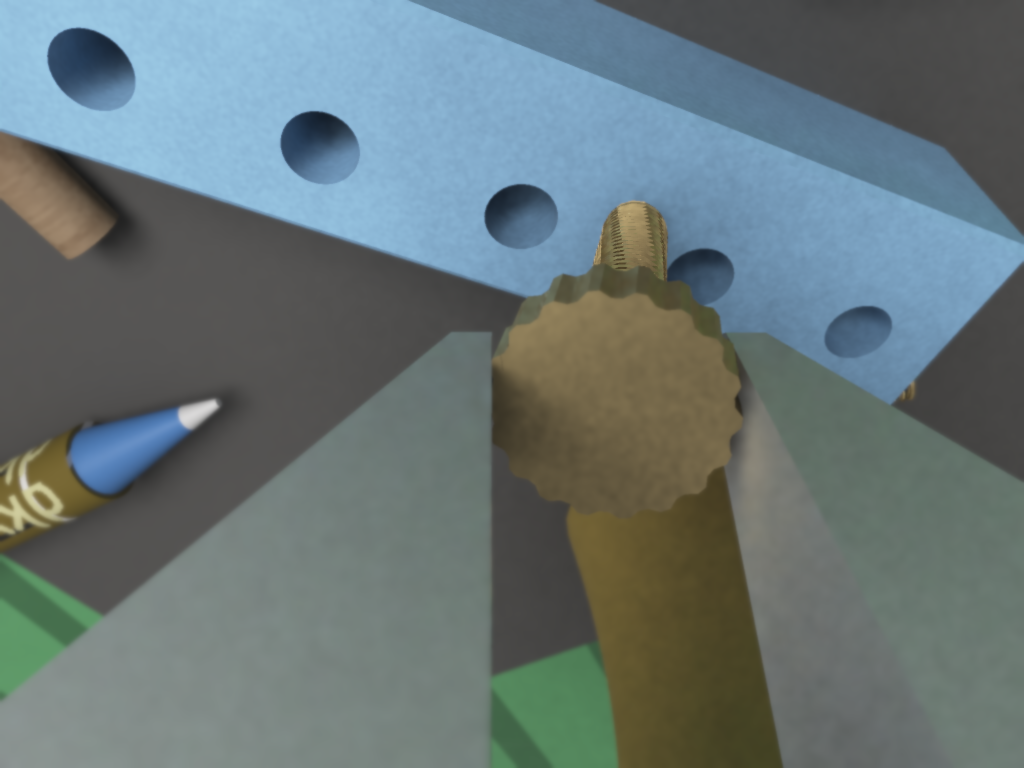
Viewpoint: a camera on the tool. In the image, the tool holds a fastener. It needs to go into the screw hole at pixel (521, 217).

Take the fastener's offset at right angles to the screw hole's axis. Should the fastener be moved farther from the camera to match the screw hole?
No
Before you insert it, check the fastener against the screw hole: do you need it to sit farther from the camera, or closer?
Closer
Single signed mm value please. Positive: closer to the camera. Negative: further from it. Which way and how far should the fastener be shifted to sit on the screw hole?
3.8
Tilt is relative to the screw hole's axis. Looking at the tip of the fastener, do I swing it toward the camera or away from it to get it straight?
Toward
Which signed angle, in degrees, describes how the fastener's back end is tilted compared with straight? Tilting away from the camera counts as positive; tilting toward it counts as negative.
-15.6°
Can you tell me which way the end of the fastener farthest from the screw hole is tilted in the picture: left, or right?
Left
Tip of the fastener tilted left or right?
Right
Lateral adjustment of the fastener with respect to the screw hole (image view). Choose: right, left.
Left
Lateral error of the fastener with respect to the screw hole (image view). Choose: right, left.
Right
